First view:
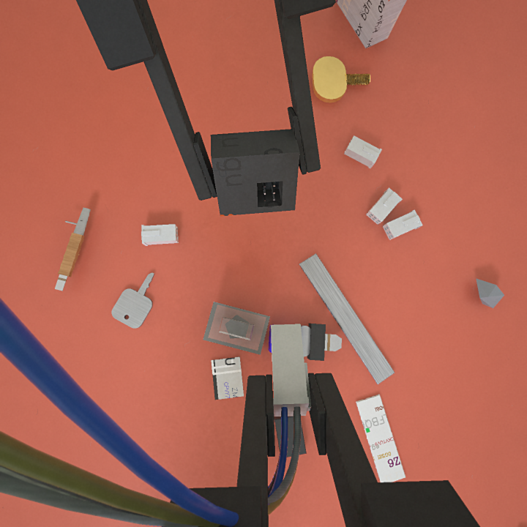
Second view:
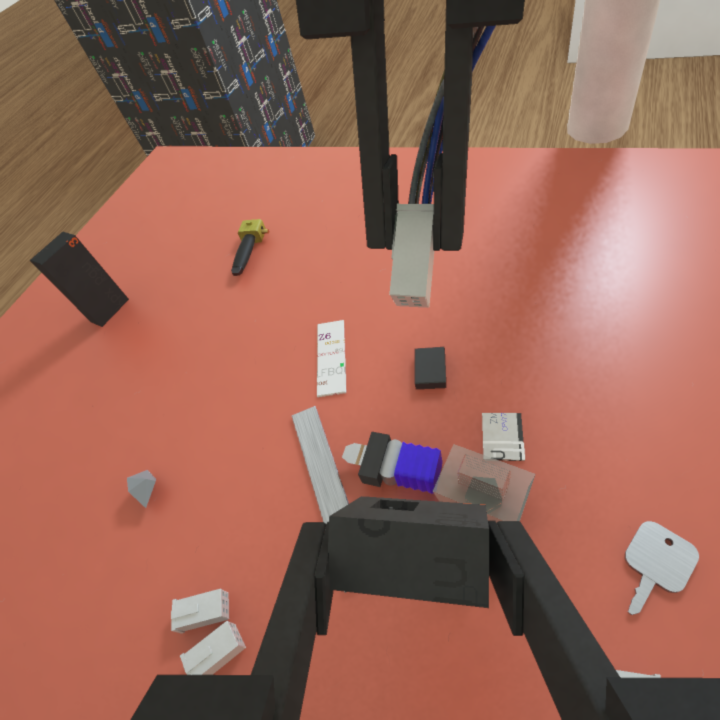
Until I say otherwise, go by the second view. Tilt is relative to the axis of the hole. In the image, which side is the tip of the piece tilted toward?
Left

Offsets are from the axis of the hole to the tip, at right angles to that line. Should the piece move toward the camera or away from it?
toward

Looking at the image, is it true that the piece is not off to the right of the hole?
No

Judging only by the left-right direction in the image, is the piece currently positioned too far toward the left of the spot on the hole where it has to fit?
No

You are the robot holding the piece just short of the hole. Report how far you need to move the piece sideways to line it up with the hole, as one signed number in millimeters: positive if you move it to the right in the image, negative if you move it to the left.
-2.8 mm
